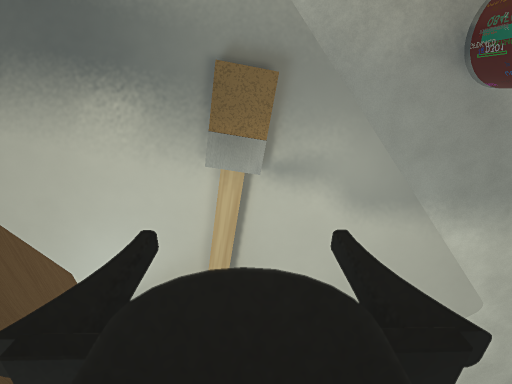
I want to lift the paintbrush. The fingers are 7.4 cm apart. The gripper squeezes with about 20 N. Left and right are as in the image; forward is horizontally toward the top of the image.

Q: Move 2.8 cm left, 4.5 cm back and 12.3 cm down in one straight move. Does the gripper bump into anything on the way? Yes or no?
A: Yes

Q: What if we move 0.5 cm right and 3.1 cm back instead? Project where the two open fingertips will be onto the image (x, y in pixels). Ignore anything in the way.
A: (179, 296) and (335, 294)

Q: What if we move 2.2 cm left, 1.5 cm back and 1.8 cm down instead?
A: (129, 246) and (275, 245)

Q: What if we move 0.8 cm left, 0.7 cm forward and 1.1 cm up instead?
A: (122, 242) and (321, 241)

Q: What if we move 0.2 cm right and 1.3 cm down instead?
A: (170, 224) and (326, 223)

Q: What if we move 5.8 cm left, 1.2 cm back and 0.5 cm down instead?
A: (37, 258) and (201, 257)

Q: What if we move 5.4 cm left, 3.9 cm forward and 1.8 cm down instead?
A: (27, 139) and (205, 141)

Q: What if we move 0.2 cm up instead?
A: (156, 243) and (333, 242)

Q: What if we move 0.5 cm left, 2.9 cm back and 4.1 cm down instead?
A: (178, 243) and (298, 243)
